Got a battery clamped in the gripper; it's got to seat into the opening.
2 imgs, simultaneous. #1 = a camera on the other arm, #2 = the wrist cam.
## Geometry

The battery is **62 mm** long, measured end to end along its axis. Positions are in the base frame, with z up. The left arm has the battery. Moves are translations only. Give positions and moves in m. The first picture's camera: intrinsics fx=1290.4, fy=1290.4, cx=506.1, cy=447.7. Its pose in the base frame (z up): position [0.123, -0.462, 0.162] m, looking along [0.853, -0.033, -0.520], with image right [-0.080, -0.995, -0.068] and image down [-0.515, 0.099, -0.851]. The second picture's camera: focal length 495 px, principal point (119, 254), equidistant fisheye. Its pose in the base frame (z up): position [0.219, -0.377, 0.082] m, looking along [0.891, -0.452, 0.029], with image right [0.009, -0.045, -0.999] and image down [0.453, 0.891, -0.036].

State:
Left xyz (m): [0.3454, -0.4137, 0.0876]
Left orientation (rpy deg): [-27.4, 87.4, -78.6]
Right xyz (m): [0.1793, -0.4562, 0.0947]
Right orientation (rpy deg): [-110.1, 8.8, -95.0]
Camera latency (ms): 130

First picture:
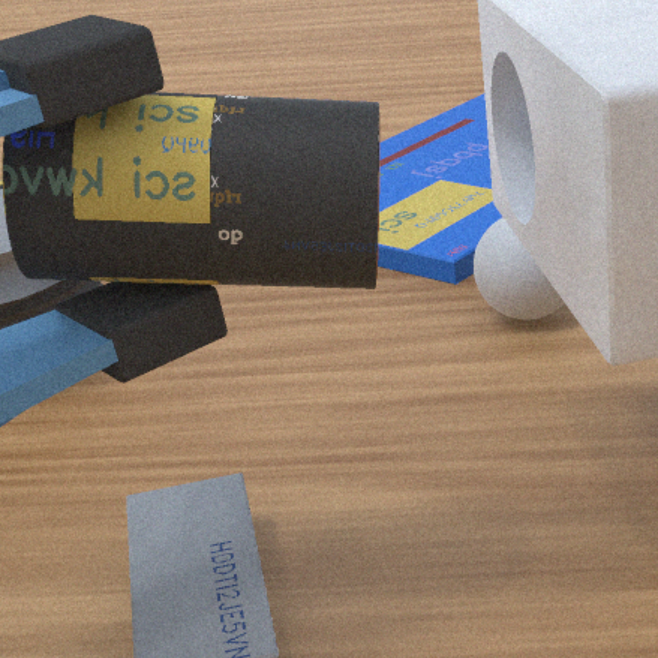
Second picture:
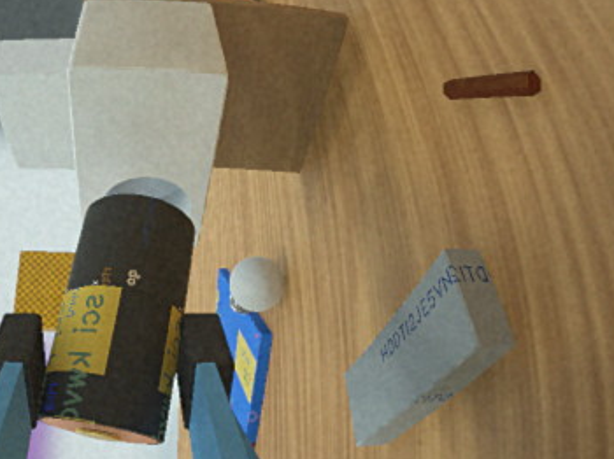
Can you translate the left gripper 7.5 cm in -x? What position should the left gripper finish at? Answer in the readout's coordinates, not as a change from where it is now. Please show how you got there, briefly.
Now at [0.3454, -0.4137, 0.0876]
Move by [-0.0750, 0.0000, 0.0000]
x: 0.3454 - 0.0750 = 0.2704
y: -0.4137 + 0.0000 = -0.4137
z: 0.0876 + 0.0000 = 0.0876
Answer: [0.2704, -0.4137, 0.0876]
